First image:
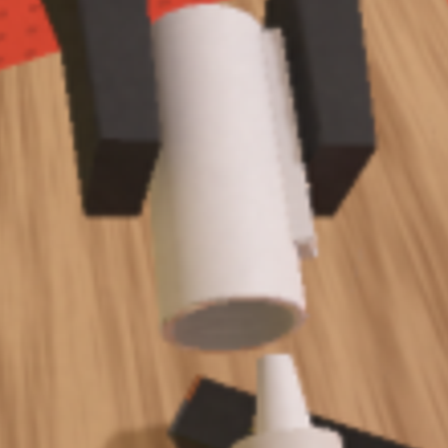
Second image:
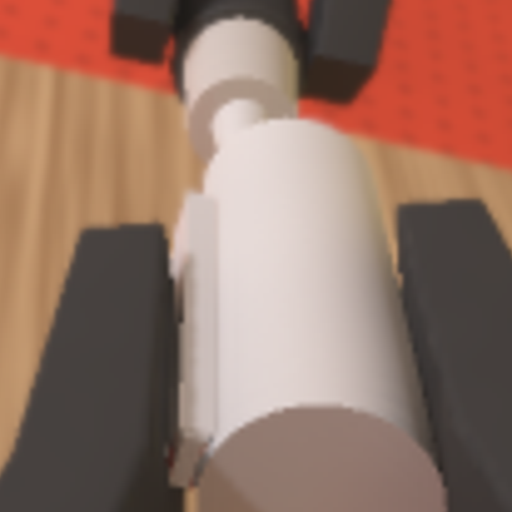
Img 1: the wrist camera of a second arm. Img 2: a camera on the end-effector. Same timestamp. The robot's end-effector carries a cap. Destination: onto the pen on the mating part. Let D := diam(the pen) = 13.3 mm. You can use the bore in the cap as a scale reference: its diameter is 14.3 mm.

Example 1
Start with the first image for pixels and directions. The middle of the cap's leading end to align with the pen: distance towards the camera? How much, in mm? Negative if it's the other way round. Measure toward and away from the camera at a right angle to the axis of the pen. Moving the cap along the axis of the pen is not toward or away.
-0.8
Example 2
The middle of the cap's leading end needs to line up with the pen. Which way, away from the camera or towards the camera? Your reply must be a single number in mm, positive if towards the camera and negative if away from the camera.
-0.8
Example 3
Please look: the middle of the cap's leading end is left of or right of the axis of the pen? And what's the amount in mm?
4.1 mm left
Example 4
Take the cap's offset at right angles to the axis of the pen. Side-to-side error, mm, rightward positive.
-4.1 mm
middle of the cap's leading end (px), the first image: (233, 327)
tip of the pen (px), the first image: (273, 359)
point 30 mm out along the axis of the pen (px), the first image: (243, 135)
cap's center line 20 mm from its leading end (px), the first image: (216, 177)
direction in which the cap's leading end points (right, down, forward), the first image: [0.09, 0.88, -0.46]
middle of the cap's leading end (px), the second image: (288, 194)
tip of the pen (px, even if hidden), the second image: (245, 172)
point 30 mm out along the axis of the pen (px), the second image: (255, 362)
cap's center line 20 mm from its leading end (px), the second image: (301, 322)
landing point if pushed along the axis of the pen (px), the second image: (286, 172)
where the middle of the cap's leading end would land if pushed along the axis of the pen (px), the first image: (237, 361)
